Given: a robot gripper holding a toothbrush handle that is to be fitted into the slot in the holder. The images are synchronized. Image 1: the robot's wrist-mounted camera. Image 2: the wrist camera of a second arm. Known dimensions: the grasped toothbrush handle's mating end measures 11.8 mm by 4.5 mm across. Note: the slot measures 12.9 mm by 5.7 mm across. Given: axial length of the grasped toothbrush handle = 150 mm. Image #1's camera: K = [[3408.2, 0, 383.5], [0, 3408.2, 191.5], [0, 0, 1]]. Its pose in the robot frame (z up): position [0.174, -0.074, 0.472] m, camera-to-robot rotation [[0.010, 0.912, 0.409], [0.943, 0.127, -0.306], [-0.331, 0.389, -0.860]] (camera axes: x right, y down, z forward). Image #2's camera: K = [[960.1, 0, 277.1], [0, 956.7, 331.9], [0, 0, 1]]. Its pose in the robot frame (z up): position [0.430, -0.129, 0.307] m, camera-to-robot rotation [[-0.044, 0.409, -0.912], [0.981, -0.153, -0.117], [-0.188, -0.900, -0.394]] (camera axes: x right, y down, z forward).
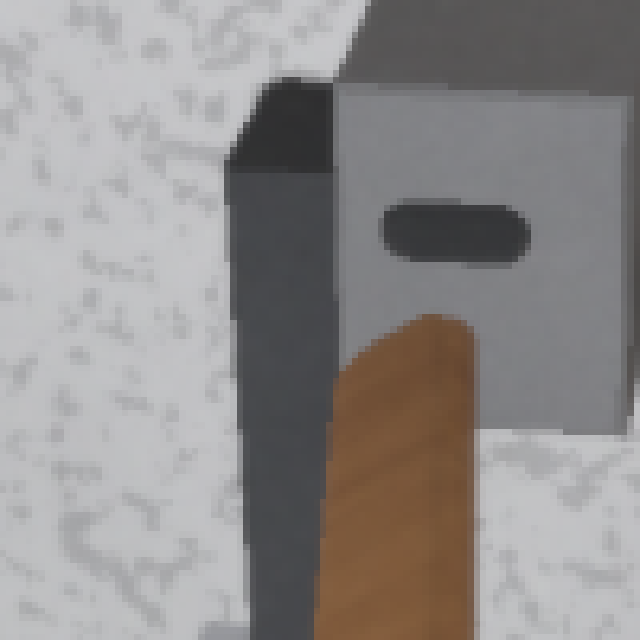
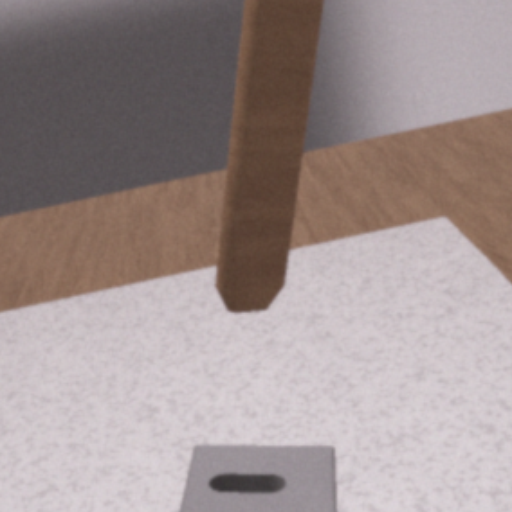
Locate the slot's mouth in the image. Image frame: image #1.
(455, 233)
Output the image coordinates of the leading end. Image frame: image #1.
(405, 342)
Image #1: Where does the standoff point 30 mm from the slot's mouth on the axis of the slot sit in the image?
(401, 395)
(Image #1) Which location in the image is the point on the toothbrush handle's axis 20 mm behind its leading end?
(400, 467)
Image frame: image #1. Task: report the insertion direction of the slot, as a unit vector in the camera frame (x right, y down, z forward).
[0.16, -0.41, 0.90]
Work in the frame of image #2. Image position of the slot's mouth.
(247, 483)
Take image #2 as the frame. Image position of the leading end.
(247, 308)
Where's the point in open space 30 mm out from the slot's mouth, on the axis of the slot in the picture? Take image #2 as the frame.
(243, 317)
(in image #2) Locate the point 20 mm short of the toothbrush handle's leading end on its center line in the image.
(262, 186)
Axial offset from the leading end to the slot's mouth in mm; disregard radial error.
30 mm
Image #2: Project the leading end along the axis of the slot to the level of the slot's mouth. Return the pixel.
(251, 469)
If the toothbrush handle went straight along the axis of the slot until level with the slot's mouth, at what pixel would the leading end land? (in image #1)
(459, 186)
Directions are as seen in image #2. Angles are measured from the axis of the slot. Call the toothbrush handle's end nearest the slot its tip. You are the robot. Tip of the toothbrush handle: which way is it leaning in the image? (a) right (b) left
b
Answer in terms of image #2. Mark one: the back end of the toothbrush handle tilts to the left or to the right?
right
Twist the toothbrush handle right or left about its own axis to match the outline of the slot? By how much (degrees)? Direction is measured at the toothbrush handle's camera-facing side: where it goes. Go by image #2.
31.3° left
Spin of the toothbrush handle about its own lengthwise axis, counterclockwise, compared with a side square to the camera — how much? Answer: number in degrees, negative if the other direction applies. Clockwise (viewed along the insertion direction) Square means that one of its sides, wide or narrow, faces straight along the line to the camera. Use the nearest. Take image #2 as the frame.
30.1
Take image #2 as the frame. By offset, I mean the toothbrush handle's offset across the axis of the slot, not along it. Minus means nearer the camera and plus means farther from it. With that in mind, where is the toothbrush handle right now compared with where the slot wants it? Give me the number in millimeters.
+4 mm
